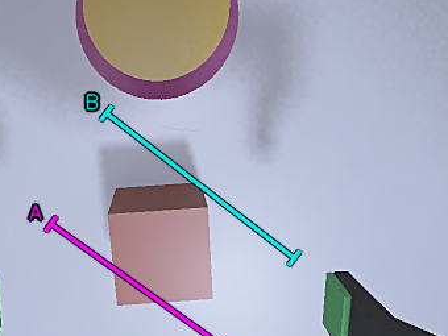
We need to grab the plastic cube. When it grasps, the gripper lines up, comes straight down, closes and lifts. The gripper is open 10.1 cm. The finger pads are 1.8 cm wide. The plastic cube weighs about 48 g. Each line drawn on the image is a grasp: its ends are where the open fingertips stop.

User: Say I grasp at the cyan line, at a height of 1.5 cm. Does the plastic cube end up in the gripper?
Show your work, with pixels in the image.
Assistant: Open fingertips: (106, 113) and (294, 258)
Way in: clear.
The fingers overlap it by 2.3 cm from their tips.
They meet a corner or a slope.
That's too steep for friction to hold.
Answer: No
